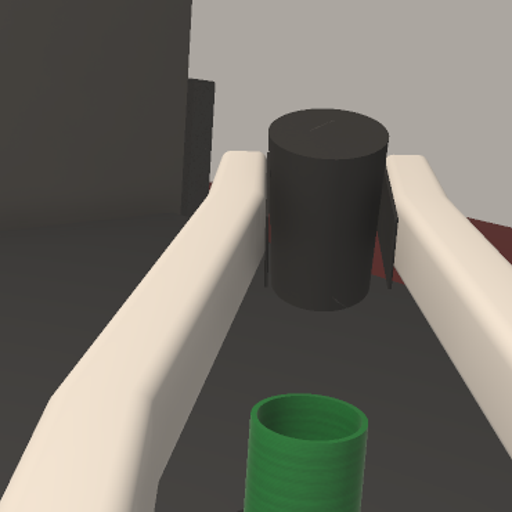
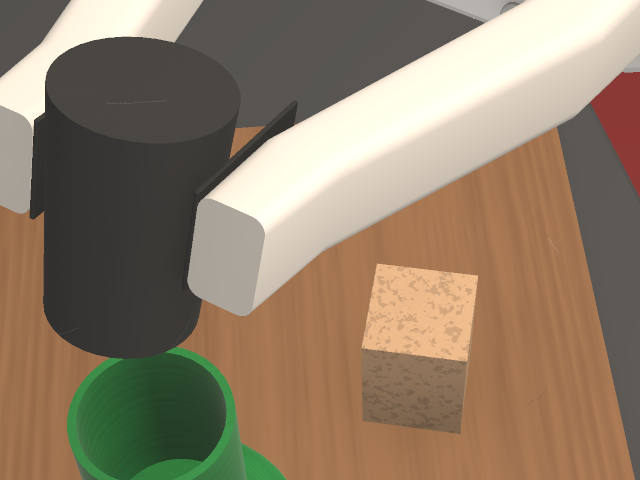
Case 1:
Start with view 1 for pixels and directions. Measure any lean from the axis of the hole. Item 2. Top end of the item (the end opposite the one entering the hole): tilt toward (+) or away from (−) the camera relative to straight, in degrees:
18.7°
